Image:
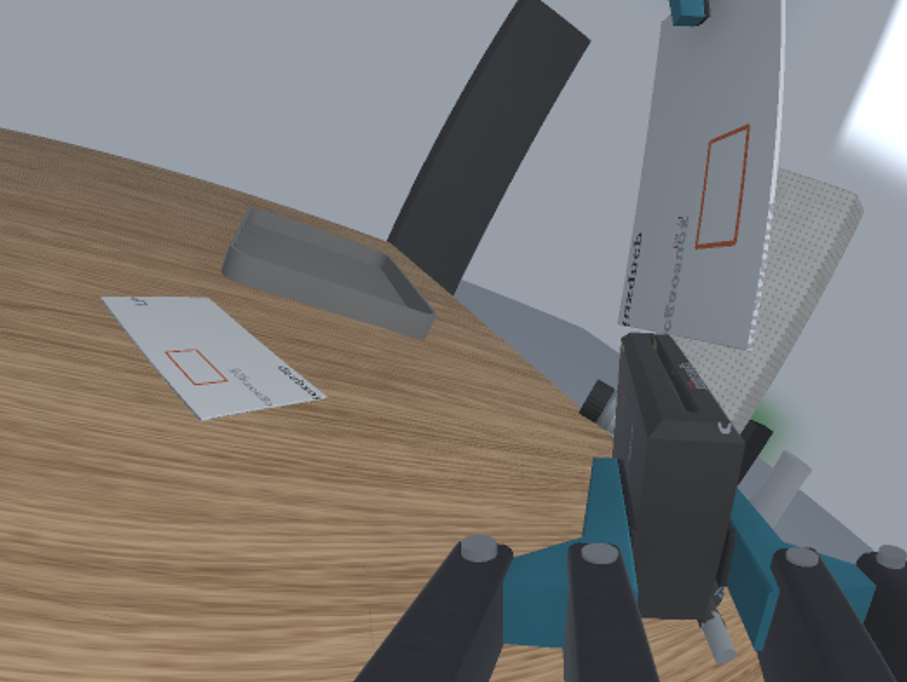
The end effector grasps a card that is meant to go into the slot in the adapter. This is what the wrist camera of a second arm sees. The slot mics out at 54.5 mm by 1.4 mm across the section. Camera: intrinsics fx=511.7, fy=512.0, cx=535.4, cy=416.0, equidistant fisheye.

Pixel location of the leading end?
(669, 334)

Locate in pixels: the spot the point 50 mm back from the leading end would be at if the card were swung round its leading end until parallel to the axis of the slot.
(680, 84)

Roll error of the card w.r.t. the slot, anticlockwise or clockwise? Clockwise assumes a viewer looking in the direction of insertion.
anticlockwise

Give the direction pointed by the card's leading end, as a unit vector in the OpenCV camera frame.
[-0.16, 0.97, 0.20]

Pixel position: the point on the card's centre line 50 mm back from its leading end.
(702, 103)

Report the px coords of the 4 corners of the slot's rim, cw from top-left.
(648, 335), (654, 336), (695, 408), (686, 408)

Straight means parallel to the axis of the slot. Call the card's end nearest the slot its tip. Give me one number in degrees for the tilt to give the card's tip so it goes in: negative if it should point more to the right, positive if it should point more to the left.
-5°

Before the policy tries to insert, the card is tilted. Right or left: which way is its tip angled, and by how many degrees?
Left, 5 degrees

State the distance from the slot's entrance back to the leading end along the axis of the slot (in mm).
6.0 mm

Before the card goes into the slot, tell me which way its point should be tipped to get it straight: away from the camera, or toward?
Away

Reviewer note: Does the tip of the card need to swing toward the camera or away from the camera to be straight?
The tip needs to swing 11° away from the camera.

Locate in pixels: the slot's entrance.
(666, 363)

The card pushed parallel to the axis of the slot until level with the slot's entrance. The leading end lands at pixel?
(666, 363)
